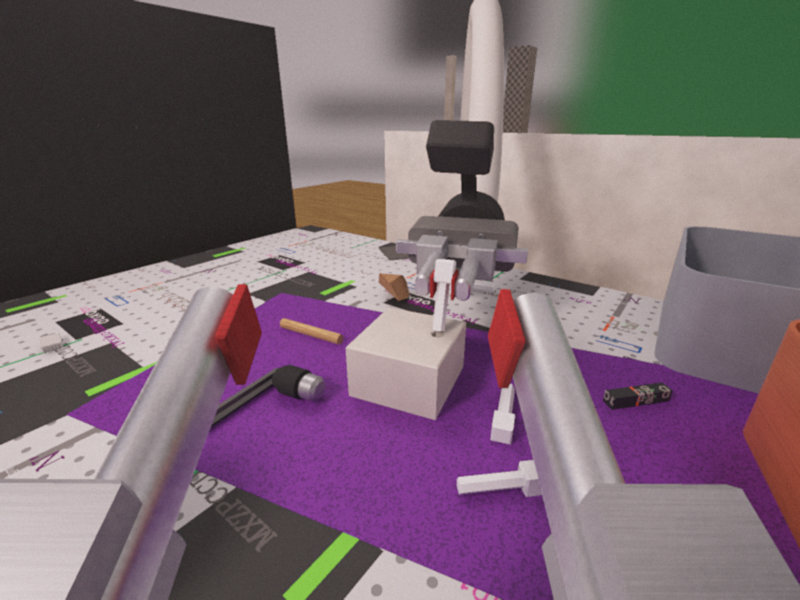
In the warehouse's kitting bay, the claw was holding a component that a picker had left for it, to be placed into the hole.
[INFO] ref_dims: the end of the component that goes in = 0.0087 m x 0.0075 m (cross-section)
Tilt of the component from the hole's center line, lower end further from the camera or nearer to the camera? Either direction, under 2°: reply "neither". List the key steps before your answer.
If it were straight, the component would be seen about 62° from end-on
It's seen about 78° from end-on
Its rear end leans 78 - 62 = 16° further from the camera, so its lower end points nearer to the camera
=> nearer
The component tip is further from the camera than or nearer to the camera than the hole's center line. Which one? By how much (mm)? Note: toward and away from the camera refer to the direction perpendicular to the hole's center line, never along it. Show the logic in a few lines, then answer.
Lower end at (438, 330), hole at (437, 334)
Gap along the axis ≈ 2.5 mm
Pushed straight in, it lands at (438, 333)
Its miss has a component of 1.1 px further from the camera
Scale that way ≈ 0.68 px/mm
Offset = 1.1 / 0.68 = 1.6 mm
=> 1.6 mm further
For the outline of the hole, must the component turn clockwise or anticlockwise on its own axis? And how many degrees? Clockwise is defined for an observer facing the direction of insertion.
Unclear from this view: somewhere between 16° clockwise and 23° anticlockwise. I'd look again from closer, or from another side.
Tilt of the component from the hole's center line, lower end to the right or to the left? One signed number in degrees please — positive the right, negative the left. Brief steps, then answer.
Lower end at (438, 330)
30 mm back along its center line: (443, 288)
If it were straight, that would be at (440, 291)
The difference has a component of 3.0 px to the right
At about 1.46 px/mm, that's 3.0 / 1.46 = 2.1 mm
Its rear end leans asin(2.1 / 30) = 4° that way, so its lower end points to the left
=> -4
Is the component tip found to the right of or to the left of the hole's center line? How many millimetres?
0.5 mm right
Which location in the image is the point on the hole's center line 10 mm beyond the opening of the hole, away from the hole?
(438, 321)
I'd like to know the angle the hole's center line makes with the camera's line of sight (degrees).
61
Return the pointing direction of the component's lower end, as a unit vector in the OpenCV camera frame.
[-0.10, 0.99, 0.14]
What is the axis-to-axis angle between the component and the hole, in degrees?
17
